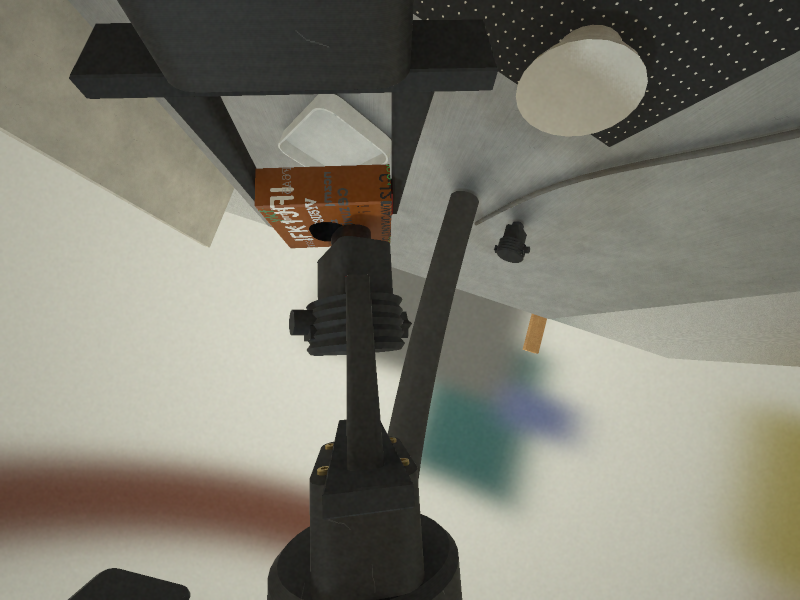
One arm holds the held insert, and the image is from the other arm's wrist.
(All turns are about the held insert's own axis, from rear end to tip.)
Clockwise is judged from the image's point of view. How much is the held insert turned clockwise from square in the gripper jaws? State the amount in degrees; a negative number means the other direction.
21
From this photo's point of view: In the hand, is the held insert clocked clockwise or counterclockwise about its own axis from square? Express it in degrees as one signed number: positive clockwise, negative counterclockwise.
21
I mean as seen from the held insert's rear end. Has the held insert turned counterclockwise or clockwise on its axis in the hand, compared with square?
Clockwise
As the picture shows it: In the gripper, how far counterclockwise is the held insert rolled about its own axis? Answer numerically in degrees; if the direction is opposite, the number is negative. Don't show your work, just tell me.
-21
